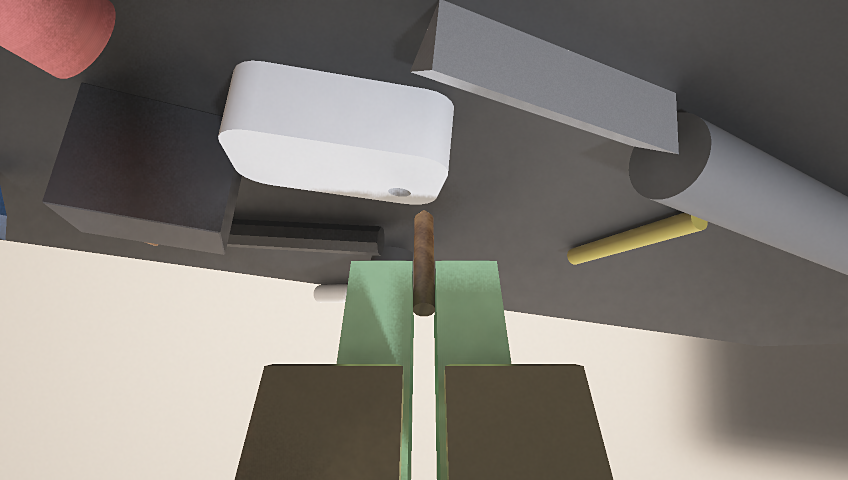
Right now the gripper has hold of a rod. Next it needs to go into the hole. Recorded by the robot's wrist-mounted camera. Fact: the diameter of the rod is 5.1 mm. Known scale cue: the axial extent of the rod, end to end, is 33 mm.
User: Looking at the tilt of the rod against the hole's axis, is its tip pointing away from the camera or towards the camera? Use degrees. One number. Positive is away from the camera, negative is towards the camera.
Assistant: 29.9
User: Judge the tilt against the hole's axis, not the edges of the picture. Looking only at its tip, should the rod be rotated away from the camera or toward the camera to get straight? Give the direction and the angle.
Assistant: Toward the camera, 29.9°
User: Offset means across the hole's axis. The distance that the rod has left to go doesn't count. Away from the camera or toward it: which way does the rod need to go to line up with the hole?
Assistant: toward
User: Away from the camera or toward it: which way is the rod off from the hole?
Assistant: away
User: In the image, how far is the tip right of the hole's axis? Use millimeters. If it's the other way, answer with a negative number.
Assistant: 7.2
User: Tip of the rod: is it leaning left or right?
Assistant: Left.
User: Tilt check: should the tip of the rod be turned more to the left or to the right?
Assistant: right
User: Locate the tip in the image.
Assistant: (423,211)
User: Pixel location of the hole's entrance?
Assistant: (399,192)
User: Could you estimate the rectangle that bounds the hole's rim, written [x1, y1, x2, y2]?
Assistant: [388, 188, 410, 196]
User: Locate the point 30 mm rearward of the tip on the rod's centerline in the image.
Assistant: (423,297)
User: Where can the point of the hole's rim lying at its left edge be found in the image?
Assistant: (388,191)
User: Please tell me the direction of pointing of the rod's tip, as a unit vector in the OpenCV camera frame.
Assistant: [0.00, -0.70, 0.71]
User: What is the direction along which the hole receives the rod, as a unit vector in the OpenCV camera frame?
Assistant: [0.10, -0.96, 0.27]
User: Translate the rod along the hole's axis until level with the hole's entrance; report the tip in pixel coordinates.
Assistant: (425,198)
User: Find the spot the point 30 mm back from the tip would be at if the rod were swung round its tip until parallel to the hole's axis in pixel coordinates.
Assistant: (412,321)
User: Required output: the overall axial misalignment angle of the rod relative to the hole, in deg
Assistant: 30.1 degrees
